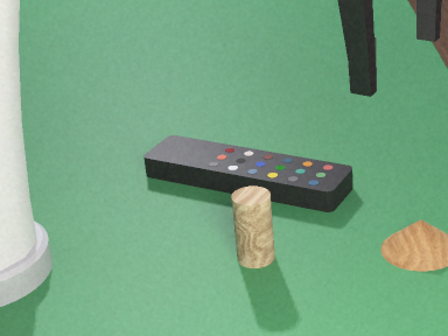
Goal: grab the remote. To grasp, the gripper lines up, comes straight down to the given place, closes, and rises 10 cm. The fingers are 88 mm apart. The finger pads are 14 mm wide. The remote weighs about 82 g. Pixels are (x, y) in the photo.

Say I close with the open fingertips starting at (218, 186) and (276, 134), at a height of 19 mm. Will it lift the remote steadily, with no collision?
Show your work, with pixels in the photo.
Way in: clear.
Between the pads: nothing. They close 2 mm short of it.
Answer: No.
